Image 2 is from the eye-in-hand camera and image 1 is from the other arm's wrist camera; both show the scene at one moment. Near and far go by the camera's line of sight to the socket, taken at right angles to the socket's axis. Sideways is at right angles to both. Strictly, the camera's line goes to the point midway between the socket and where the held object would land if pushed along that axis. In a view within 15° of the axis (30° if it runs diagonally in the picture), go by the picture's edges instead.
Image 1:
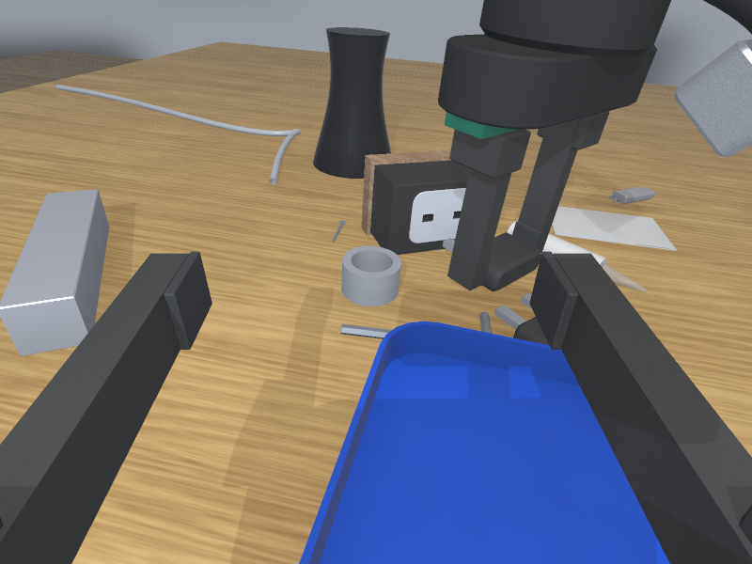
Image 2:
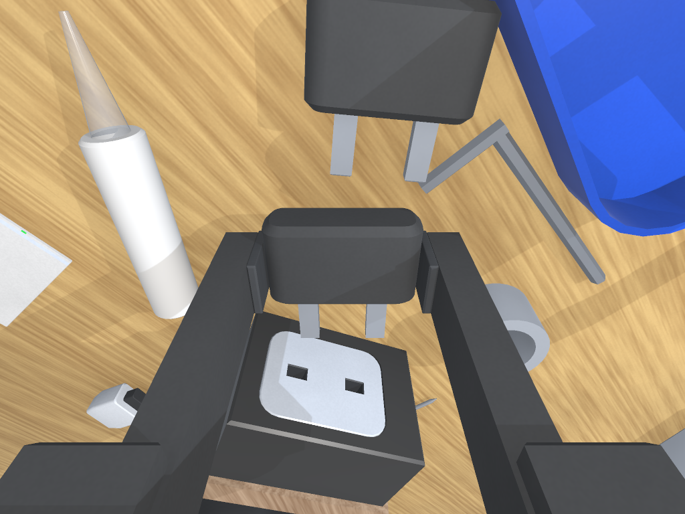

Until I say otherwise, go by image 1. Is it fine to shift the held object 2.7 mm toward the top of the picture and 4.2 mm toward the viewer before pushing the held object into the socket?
Not yet. Tilt the held object's back end 13 degrees toward the bottom of the picture and 17 degrees toward the viewer, pivoting on its tip. Then make that move, and push it straight in.

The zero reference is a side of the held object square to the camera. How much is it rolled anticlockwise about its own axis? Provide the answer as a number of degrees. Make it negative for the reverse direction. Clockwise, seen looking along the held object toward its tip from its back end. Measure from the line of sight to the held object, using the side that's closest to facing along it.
+34
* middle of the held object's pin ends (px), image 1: (457, 236)
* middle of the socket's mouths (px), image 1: (443, 216)
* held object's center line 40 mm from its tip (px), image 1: (511, 266)
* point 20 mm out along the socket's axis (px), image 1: (458, 230)
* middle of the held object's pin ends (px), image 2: (342, 334)
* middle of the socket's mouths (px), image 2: (326, 379)
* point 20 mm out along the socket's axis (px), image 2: (346, 344)
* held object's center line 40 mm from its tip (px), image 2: (342, 234)
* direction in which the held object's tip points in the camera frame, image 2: [0.00, 0.83, 0.56]
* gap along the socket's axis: 19.0 mm
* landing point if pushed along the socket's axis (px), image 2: (323, 367)
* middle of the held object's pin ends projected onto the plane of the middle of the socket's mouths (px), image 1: (444, 222)
